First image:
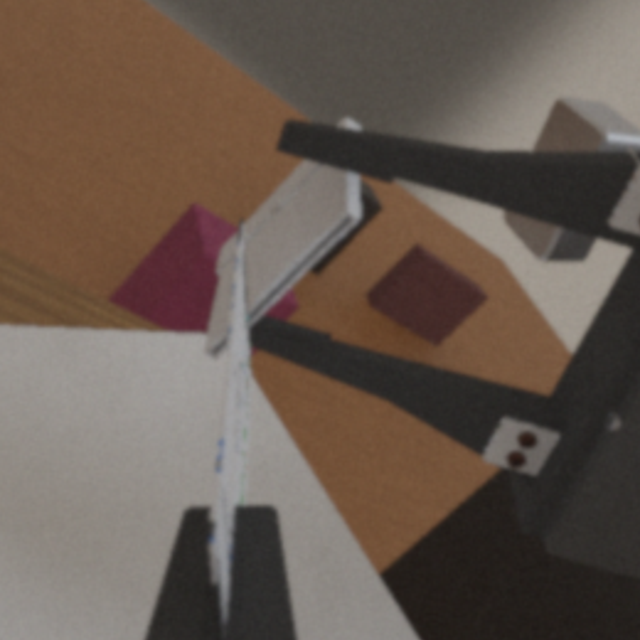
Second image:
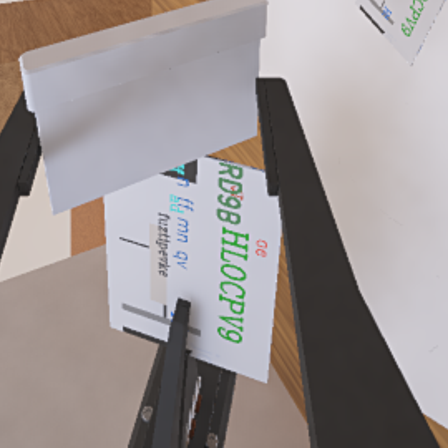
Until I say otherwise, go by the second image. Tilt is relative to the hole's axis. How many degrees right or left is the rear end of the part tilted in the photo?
2° left.
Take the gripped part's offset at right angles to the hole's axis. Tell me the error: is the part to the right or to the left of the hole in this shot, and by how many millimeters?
To the right, 8.3 millimeters
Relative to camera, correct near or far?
Near
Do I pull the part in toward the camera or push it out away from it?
Pull it in toward the camera, 5.2 mm.
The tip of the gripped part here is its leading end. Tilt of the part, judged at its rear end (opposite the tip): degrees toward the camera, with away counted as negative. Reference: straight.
3°
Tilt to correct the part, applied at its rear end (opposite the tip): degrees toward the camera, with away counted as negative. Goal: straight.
-3°
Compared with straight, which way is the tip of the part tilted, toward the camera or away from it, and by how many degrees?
Away from the camera, 3°
